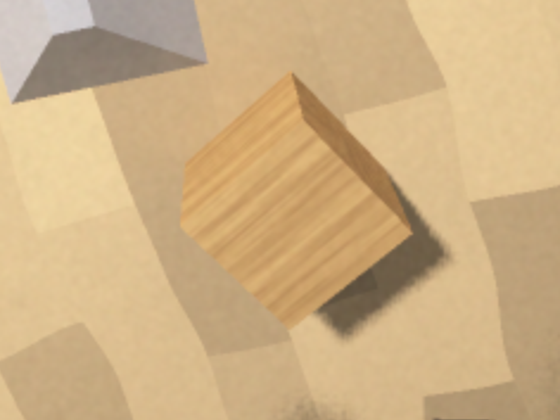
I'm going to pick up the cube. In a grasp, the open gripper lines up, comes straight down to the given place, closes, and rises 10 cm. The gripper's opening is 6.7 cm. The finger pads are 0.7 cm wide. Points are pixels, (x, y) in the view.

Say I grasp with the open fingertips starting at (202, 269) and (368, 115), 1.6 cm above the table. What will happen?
It's held firmly, and lifts cleanly.
